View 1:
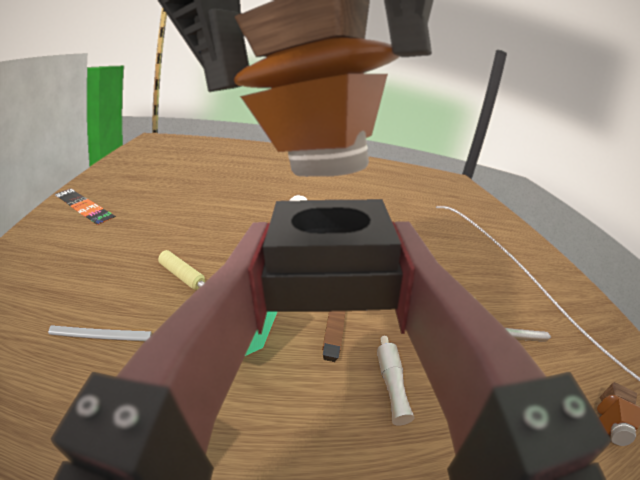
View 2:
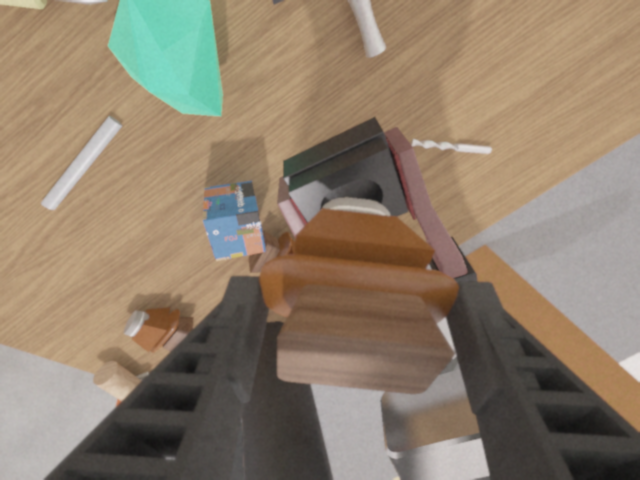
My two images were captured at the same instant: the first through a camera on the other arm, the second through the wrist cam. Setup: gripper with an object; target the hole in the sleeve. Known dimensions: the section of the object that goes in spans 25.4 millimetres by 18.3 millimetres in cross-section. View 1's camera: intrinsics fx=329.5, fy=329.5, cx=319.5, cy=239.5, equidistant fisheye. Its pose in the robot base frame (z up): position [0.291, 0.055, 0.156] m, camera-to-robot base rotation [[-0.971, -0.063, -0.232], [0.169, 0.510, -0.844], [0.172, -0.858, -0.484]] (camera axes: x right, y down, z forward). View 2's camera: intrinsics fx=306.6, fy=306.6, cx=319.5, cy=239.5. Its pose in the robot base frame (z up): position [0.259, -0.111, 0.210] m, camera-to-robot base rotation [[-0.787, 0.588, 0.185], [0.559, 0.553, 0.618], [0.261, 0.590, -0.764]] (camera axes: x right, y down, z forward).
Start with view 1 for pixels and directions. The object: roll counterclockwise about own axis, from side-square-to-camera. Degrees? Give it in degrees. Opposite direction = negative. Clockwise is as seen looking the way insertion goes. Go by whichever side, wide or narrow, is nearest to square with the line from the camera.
-31
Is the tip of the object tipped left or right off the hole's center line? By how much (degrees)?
right, 8°
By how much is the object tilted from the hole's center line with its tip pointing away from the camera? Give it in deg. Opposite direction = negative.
-4
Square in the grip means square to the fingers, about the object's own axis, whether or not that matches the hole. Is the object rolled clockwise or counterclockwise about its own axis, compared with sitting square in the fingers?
clockwise
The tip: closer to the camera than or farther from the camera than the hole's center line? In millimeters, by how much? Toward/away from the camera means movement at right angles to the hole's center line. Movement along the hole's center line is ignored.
farther, 5 mm
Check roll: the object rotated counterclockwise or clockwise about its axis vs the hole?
clockwise
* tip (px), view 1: [329, 168]
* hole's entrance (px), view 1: [330, 219]
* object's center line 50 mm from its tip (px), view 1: [303, 12]
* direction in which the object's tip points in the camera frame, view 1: [0.16, 0.89, 0.43]
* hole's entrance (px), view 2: [351, 203]
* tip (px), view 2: [354, 219]
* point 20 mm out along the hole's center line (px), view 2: [361, 237]
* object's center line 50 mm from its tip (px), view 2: [358, 354]
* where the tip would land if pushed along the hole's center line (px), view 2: [347, 194]
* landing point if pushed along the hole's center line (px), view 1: [330, 212]
